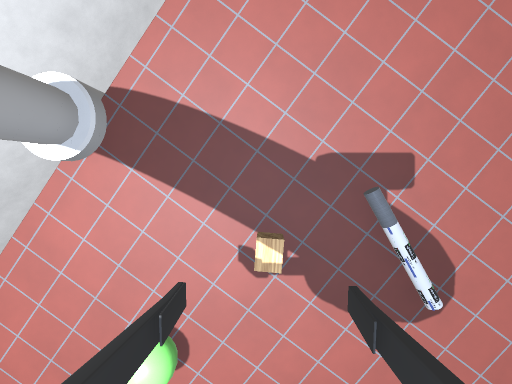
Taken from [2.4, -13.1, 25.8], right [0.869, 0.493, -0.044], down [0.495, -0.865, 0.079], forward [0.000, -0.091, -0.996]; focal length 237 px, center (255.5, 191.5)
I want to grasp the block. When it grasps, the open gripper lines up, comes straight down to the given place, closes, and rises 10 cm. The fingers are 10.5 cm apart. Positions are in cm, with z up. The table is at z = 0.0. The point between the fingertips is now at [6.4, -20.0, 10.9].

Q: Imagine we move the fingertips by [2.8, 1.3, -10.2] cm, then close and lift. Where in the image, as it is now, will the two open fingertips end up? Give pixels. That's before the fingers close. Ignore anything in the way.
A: [246, 249] and [344, 250]

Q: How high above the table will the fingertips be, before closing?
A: 0.7 cm

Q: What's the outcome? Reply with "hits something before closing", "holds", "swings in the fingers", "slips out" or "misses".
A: holds

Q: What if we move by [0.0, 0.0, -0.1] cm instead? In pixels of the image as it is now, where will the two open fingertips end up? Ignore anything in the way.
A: [186, 293] and [347, 297]

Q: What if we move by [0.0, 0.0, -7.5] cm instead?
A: [212, 255] and [321, 257]

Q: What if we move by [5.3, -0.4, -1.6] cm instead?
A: [254, 323] and [402, 327]

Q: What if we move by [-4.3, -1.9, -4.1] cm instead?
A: [147, 262] and [272, 264]
